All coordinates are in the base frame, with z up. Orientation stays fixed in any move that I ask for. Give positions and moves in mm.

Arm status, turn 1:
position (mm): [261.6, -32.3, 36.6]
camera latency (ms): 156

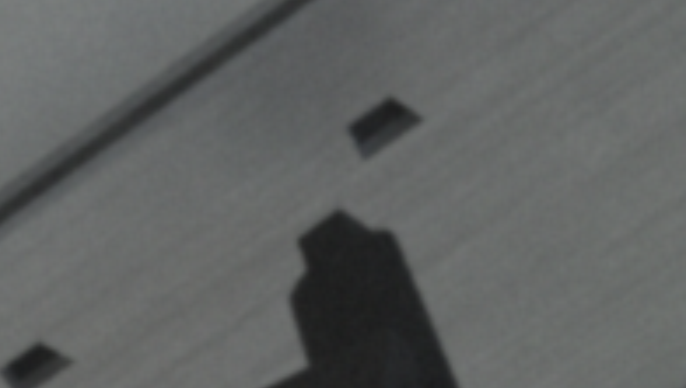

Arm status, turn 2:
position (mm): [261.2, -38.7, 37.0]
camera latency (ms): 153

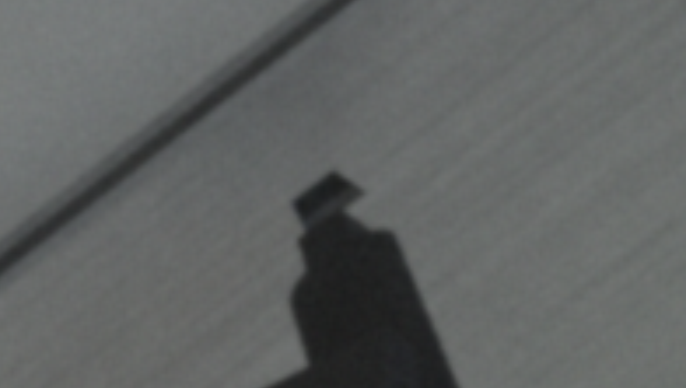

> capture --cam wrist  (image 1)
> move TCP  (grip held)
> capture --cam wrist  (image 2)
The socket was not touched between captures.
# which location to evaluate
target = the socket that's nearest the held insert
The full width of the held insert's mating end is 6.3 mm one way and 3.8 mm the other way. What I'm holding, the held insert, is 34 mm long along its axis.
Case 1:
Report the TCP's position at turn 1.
[261.6, -32.3, 36.6]

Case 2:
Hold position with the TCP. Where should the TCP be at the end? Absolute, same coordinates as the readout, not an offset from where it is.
[261.2, -38.7, 37.0]

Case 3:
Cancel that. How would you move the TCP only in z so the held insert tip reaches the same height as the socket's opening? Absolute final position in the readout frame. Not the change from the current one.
[261.2, -38.7, 29.5]
